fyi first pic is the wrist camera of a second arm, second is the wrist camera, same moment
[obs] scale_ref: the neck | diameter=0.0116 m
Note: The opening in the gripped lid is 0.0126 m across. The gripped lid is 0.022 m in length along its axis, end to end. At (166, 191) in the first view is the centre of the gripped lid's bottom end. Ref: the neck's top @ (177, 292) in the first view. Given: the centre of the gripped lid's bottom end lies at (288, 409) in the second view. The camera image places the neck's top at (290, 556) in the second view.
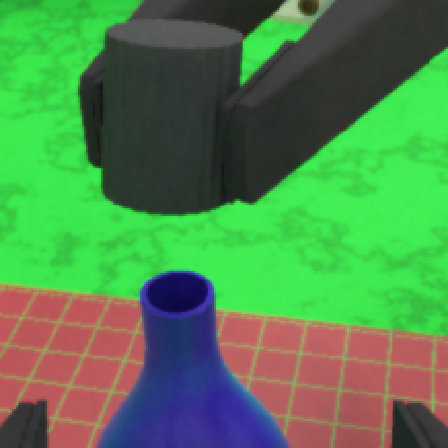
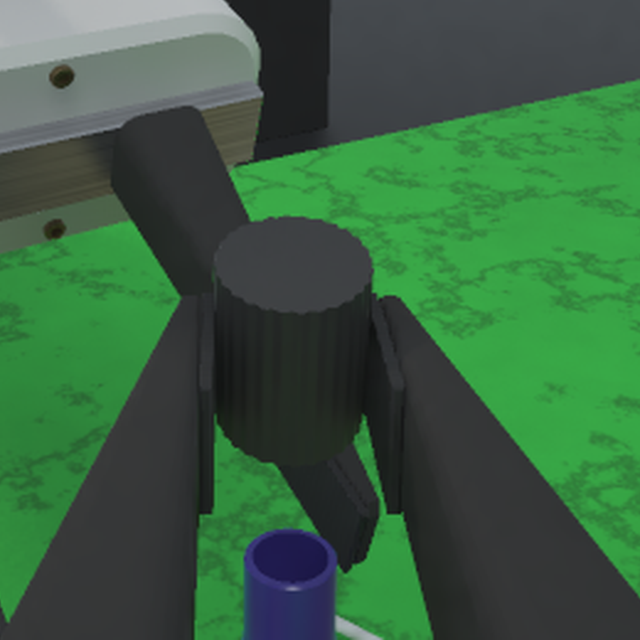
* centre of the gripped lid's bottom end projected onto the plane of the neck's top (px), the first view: (175, 298)
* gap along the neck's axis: 19.4 mm
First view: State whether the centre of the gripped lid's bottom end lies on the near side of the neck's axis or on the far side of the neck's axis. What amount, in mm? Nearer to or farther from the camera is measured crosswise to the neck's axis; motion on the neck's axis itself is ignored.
1.4 mm to the near side
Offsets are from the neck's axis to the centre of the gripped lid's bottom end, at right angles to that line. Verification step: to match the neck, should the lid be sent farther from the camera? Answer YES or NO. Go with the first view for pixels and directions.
YES
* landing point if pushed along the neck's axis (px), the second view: (286, 549)
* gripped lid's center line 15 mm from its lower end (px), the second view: (291, 311)
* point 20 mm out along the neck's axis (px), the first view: (168, 181)
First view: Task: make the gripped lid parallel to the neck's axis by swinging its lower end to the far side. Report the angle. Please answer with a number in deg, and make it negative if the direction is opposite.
+12
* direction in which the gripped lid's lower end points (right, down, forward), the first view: [-0.05, 0.93, 0.37]
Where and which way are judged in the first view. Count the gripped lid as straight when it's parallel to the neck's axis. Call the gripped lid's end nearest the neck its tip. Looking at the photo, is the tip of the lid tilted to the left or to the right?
To the left.
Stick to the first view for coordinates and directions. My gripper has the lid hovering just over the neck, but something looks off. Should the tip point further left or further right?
Further right.
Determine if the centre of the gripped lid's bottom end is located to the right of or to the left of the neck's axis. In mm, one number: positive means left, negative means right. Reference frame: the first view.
+0.4
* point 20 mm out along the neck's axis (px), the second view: (292, 410)
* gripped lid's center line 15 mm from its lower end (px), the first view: (171, 86)
